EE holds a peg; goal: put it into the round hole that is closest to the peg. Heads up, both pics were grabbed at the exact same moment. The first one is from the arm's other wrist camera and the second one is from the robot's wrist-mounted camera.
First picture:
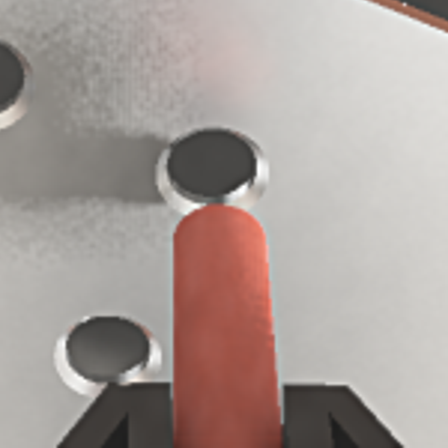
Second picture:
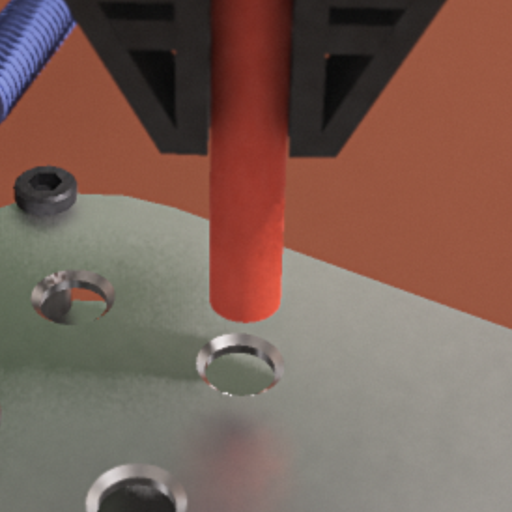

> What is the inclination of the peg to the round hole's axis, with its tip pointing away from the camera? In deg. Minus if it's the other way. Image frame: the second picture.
-1
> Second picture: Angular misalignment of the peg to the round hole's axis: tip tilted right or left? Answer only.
Right
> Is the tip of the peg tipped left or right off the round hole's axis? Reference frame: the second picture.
Right
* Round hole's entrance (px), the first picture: (212, 174)
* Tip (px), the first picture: (219, 243)
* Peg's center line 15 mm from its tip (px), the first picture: (226, 398)
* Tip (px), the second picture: (245, 299)
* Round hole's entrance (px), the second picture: (240, 363)
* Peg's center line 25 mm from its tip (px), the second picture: (250, 56)
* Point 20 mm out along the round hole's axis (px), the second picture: (252, 190)
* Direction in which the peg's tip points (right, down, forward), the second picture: [-0.02, 0.85, 0.52]
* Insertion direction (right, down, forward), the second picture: [-0.06, 0.84, 0.54]
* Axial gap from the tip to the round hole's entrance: 0.79 cm
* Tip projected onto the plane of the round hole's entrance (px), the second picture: (240, 363)
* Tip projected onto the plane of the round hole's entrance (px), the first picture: (212, 173)
